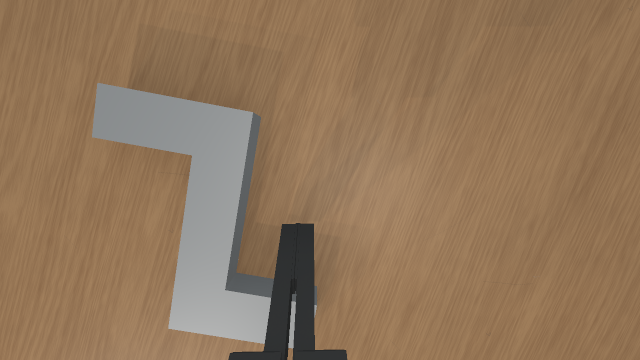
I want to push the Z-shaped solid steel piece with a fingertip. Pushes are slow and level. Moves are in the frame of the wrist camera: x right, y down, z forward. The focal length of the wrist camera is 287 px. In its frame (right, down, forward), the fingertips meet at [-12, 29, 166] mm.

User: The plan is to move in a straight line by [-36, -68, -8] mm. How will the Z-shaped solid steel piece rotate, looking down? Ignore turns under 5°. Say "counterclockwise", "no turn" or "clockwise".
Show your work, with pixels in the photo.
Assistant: The push goes from [298, 230] to [230, 109].
In the photo, it goes mostly up.
The center of mass is at [216, 219].
The push's line passes right of the center of mass.
Pushing up, right of the center of mass, turns it counterclockwise.
Answer: counterclockwise
